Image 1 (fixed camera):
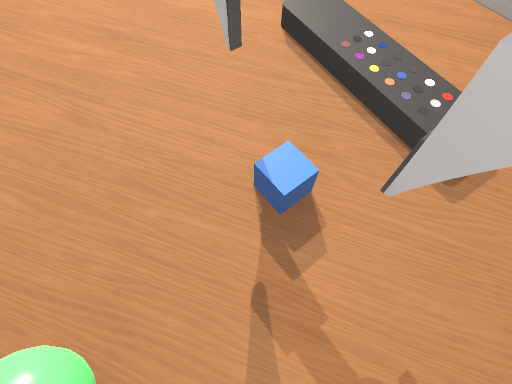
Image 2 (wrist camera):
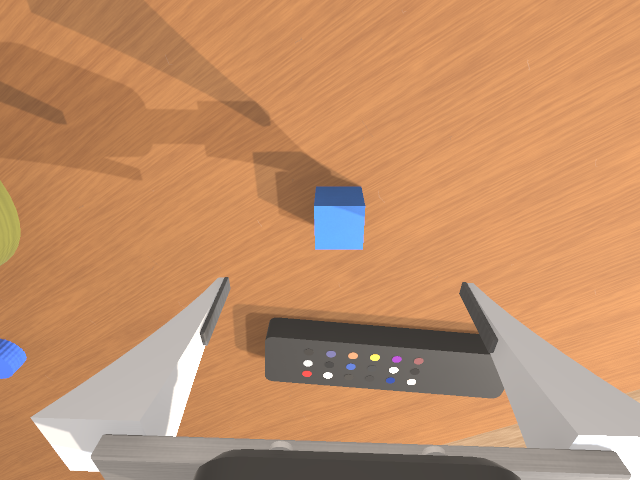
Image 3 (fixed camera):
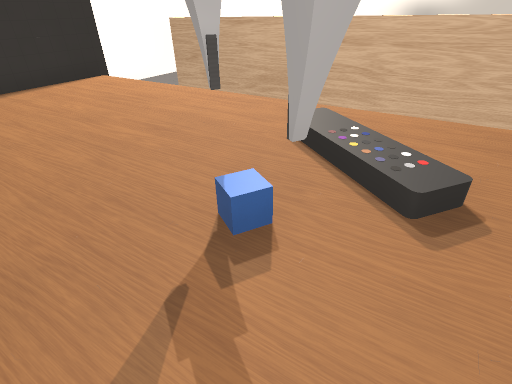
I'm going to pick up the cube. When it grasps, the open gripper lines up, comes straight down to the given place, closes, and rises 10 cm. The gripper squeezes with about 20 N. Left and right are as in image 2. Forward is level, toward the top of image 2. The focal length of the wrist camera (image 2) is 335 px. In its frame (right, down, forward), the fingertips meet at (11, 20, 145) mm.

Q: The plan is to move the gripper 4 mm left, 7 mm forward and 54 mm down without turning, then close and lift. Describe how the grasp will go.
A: It's held firmly, and lifts cleanly.
